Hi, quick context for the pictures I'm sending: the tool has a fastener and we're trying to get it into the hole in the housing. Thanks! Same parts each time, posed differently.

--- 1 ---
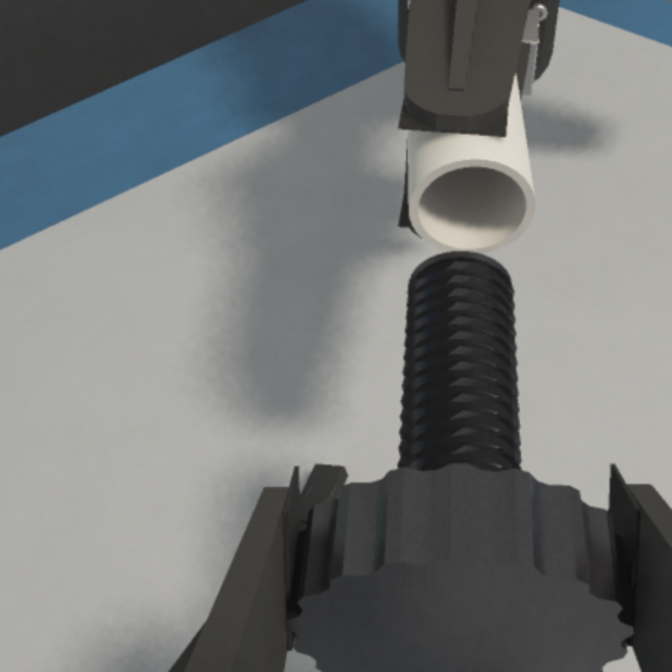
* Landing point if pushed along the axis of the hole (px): (455, 213)

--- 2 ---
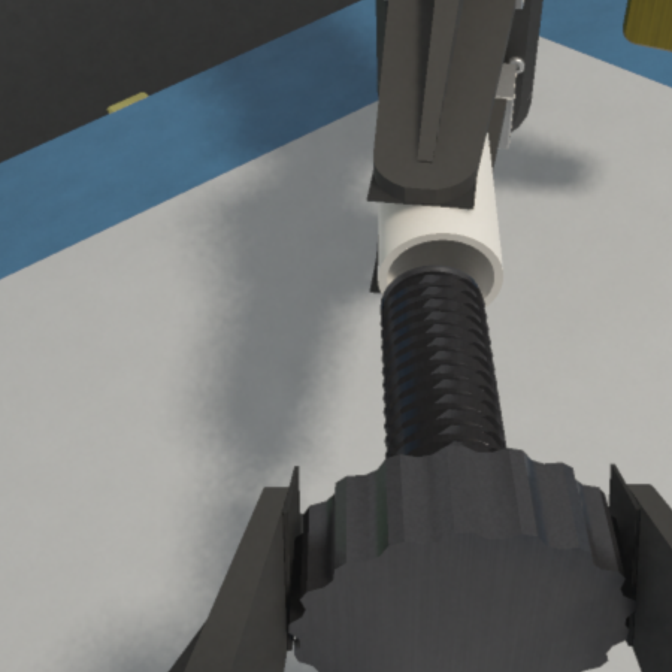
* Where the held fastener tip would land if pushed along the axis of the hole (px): (430, 262)

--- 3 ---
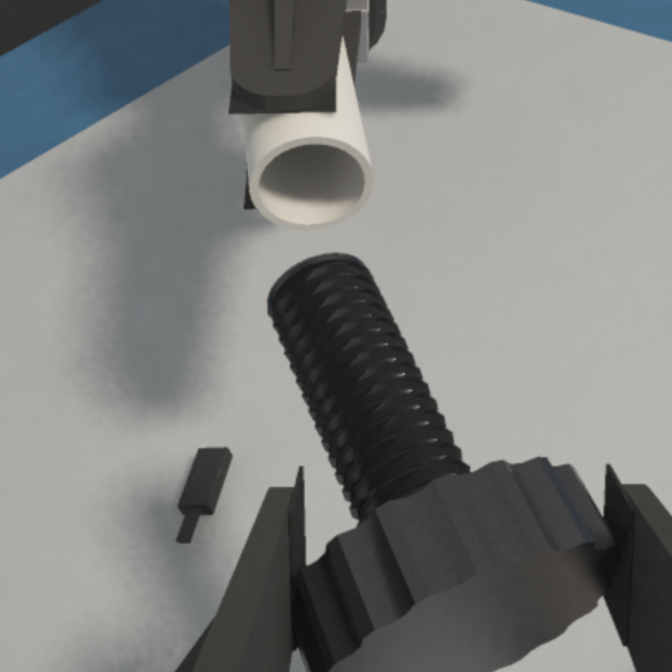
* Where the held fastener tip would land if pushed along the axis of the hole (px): (300, 175)

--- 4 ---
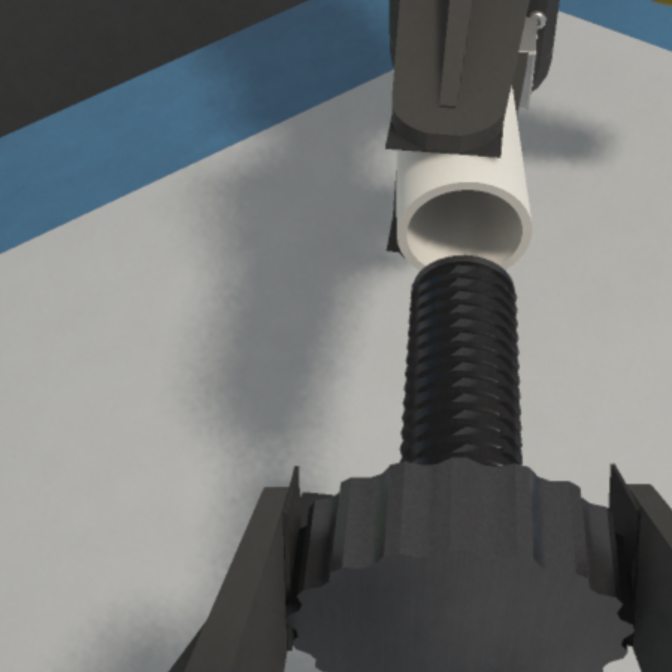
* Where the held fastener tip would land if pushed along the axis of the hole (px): (461, 264)

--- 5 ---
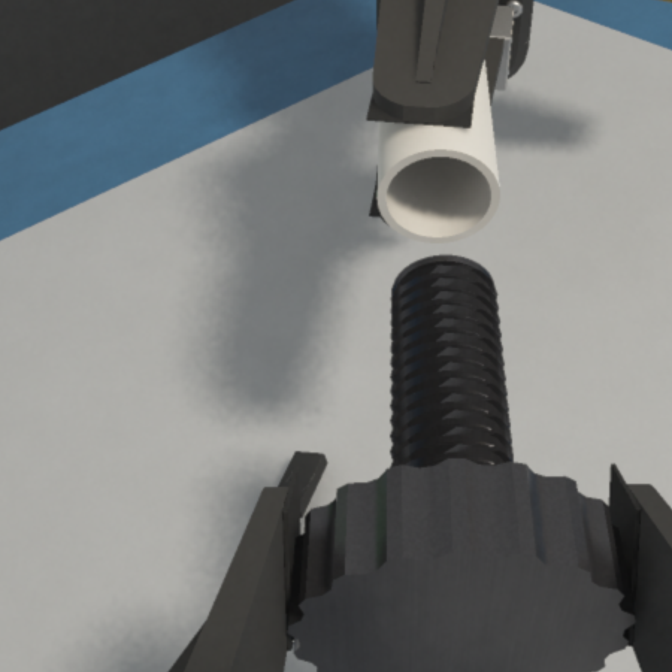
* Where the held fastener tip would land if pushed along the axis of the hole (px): (438, 198)

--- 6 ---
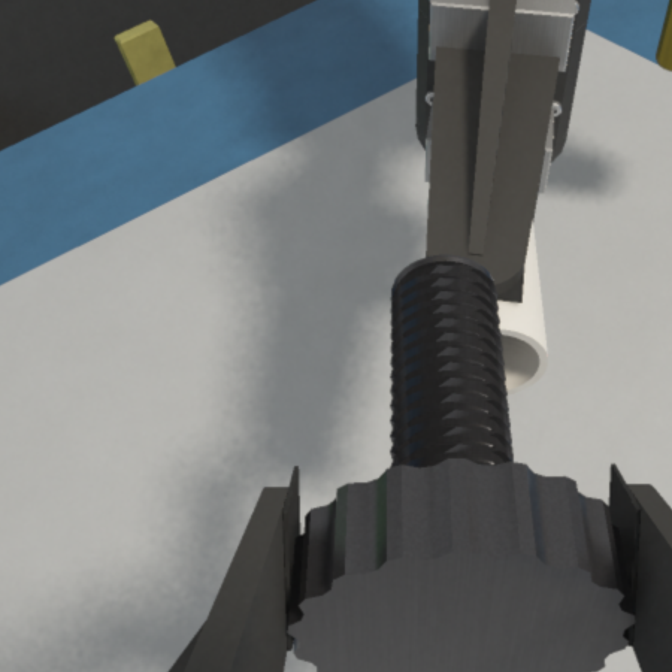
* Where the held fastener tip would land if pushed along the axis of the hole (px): (442, 275)

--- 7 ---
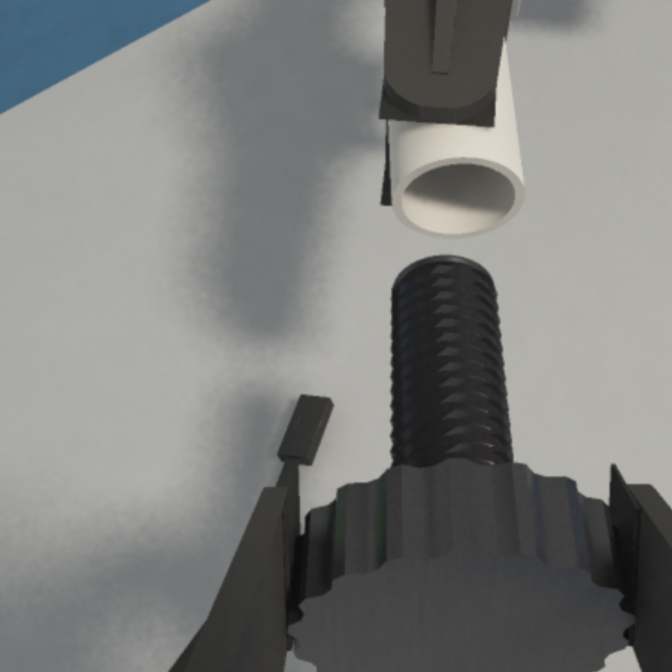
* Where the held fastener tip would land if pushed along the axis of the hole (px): (438, 223)

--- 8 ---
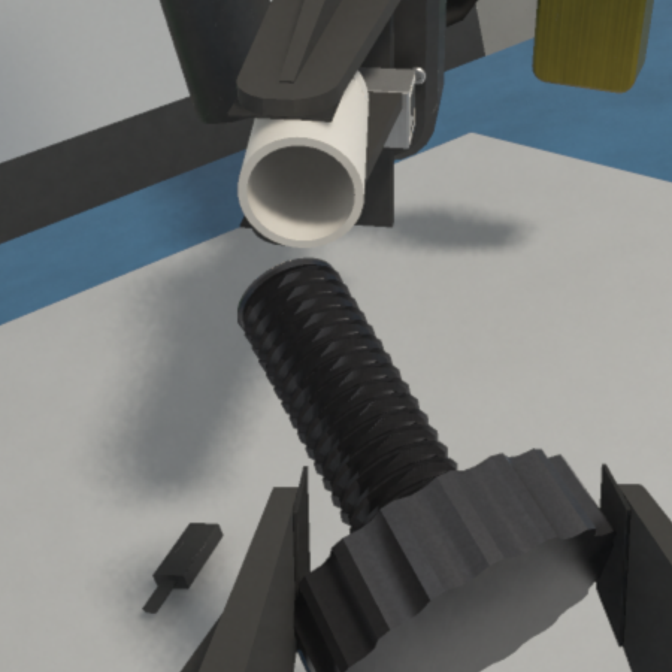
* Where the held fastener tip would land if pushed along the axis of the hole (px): (299, 212)
